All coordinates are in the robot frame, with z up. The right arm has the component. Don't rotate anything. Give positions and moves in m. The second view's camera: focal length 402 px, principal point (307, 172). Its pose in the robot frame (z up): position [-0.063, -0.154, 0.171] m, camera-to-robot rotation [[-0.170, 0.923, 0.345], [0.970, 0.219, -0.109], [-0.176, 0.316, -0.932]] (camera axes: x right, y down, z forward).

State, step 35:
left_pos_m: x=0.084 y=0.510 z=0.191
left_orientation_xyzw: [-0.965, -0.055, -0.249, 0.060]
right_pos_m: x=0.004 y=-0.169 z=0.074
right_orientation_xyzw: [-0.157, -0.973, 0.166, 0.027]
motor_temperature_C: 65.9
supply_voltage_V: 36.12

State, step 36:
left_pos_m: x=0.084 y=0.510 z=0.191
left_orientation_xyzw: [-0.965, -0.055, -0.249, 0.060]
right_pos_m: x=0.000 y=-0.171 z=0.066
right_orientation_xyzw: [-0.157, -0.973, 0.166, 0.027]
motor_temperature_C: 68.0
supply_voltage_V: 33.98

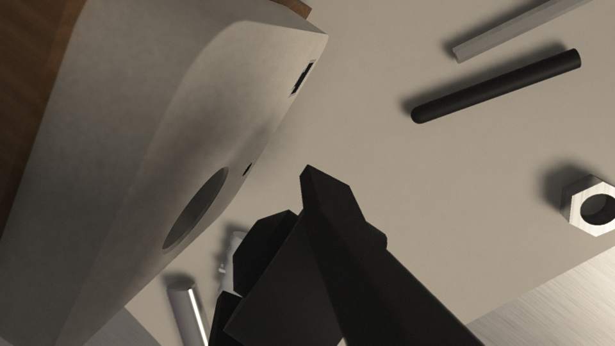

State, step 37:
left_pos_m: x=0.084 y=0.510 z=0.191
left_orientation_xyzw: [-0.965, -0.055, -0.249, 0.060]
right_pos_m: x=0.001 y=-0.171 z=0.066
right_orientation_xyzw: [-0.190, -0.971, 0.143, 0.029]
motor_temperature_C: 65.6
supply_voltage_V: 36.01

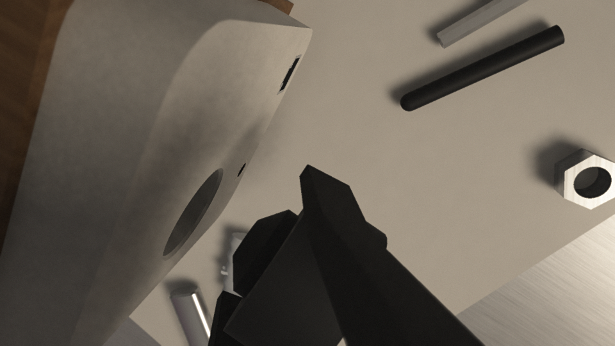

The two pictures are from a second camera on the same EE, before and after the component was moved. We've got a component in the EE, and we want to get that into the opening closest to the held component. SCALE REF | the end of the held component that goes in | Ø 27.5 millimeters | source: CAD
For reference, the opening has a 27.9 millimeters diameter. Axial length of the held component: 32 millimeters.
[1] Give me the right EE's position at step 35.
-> x=0.004 y=-0.169 z=0.074

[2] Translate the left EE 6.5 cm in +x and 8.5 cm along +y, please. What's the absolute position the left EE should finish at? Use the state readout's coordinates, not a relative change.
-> x=0.149 y=0.595 z=0.191
